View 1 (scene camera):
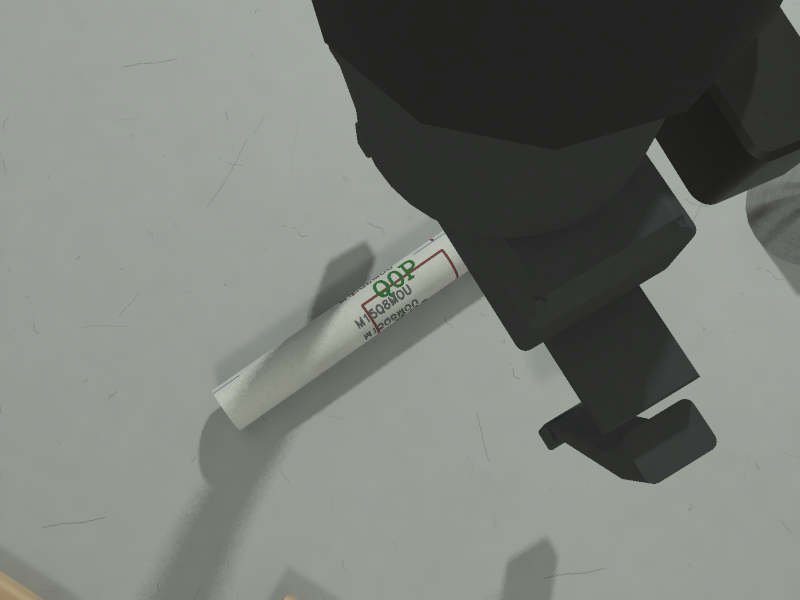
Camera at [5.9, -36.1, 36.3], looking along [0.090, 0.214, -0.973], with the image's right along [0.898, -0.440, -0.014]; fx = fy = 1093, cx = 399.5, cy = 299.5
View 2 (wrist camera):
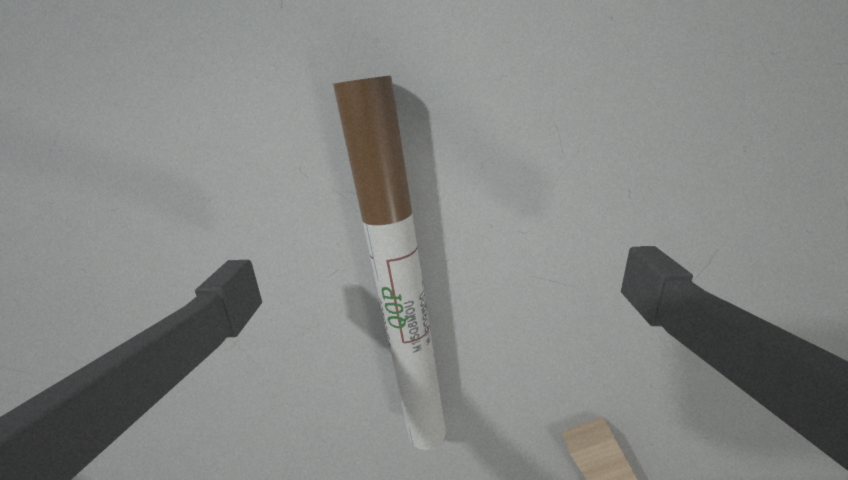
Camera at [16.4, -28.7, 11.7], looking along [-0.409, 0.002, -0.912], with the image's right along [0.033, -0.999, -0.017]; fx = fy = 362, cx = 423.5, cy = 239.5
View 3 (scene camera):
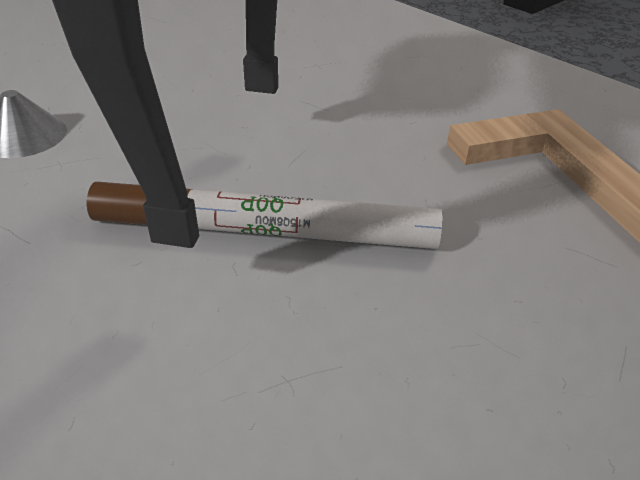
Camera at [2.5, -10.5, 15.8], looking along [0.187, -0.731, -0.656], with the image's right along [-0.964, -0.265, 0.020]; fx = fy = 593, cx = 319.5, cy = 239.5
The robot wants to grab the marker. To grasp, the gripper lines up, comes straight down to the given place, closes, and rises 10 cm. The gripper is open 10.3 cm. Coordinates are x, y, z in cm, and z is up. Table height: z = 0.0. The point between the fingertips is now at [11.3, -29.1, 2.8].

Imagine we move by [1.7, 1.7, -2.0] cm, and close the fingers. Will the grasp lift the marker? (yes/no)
yes

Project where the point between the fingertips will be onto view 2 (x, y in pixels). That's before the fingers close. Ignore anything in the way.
[386, 195]

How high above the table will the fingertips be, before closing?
0.7 cm
